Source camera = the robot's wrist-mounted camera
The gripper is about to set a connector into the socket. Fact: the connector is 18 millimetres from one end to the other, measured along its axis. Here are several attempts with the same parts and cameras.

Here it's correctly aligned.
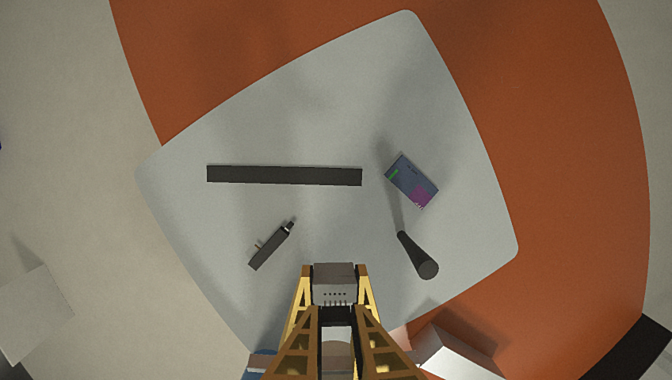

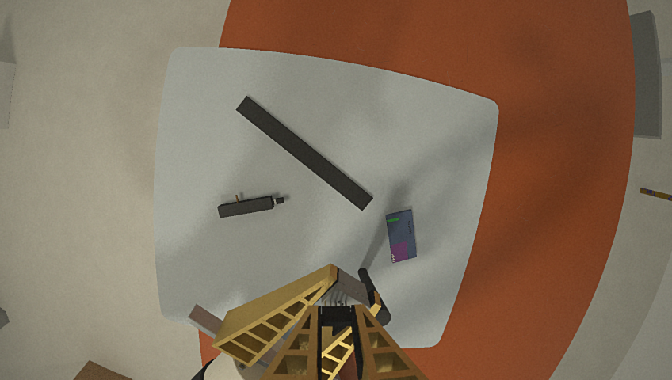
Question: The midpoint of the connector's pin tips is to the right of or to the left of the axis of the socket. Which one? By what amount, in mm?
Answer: Left, 5 mm
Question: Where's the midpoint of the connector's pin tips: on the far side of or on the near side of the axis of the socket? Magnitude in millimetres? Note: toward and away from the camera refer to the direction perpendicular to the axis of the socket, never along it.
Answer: Near side, 5 mm
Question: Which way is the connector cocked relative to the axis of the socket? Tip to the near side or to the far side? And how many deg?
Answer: 0 degrees
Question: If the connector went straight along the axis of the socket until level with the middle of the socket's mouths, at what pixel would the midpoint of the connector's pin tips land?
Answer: (335, 300)

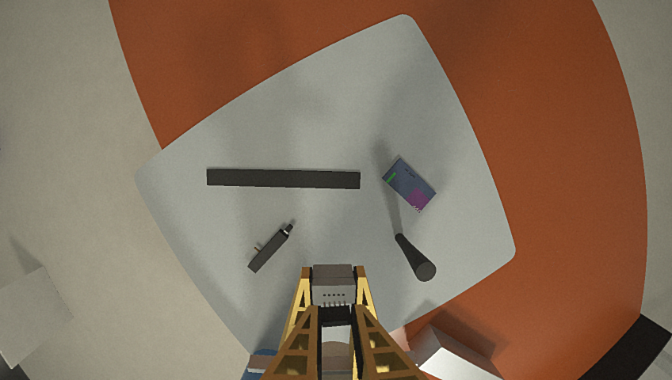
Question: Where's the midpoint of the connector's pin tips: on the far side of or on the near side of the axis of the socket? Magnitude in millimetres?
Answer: Near side, 2 mm
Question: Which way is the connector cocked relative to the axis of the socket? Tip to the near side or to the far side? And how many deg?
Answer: Far side, 2 degrees
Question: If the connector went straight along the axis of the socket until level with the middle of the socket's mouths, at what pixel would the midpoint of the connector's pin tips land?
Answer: (333, 291)

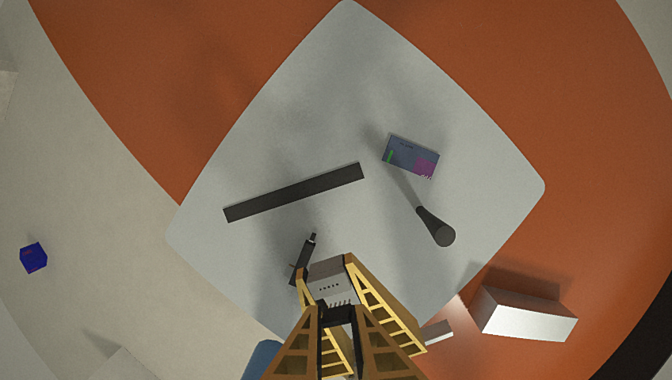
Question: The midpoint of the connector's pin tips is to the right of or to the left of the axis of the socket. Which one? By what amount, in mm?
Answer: Right, 7 mm
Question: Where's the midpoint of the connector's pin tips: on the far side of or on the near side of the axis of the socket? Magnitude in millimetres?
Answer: Near side, 3 mm
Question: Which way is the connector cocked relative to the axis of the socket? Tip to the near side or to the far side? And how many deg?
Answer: Far side, 1 degree
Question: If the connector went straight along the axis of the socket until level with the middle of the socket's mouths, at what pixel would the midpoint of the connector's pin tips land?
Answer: (340, 283)

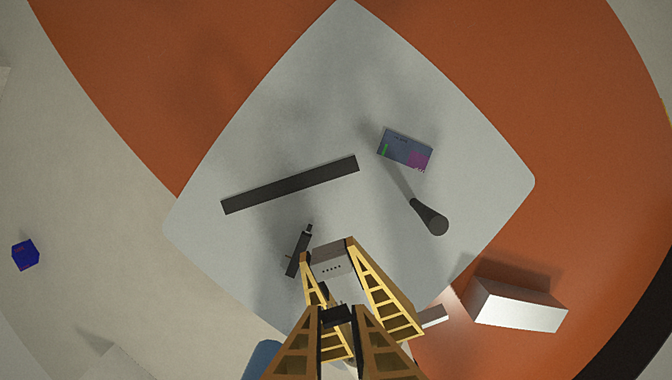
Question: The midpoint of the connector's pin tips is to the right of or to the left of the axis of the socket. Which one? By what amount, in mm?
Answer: 0 mm
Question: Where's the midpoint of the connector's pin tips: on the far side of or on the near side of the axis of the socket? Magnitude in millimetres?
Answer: Far side, 4 mm
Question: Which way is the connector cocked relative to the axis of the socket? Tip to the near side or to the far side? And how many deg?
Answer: Far side, 9 degrees
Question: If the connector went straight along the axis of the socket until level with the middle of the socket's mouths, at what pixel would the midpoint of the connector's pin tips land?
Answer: (331, 274)

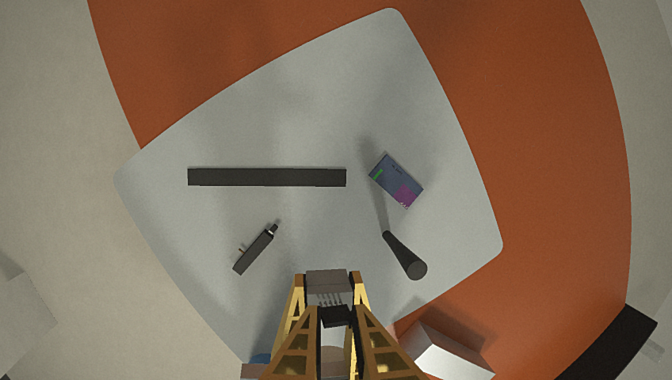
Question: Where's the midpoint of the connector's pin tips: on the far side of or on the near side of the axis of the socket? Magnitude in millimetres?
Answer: Near side, 2 mm
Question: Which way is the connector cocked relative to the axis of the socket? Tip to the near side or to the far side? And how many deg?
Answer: Near side, 2 degrees
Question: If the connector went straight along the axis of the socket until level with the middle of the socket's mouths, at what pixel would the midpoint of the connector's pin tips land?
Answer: (330, 300)

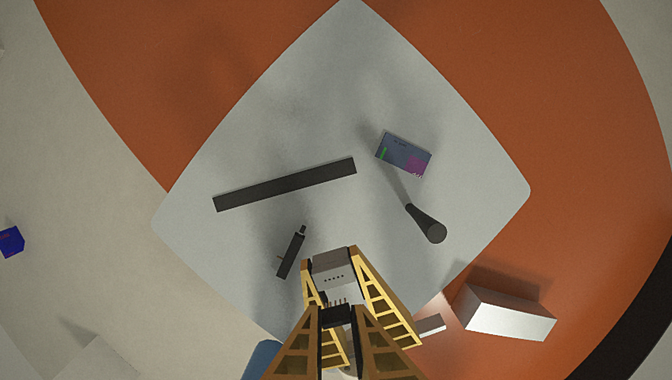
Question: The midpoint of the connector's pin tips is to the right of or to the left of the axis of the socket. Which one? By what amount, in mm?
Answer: 0 mm
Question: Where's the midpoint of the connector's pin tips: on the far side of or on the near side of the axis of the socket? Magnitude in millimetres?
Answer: 0 mm
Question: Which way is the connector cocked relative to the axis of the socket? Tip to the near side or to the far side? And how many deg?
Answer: 0 degrees
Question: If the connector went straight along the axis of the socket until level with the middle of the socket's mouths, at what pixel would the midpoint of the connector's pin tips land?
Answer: (333, 278)

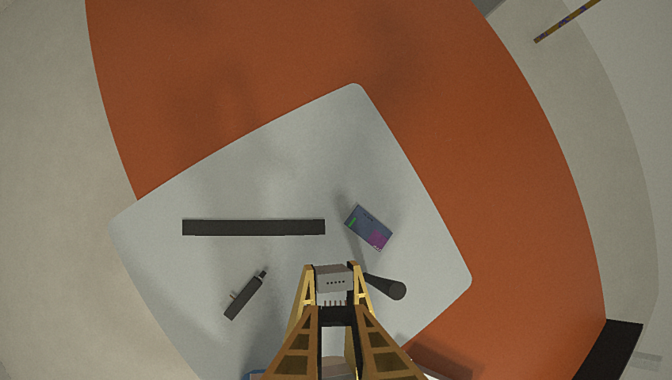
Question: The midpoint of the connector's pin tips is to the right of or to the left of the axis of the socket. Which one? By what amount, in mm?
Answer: Left, 9 mm
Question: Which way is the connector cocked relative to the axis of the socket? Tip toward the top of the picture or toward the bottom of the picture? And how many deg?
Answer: Up, 18 degrees
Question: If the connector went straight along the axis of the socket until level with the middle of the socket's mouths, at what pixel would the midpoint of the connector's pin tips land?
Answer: (321, 283)
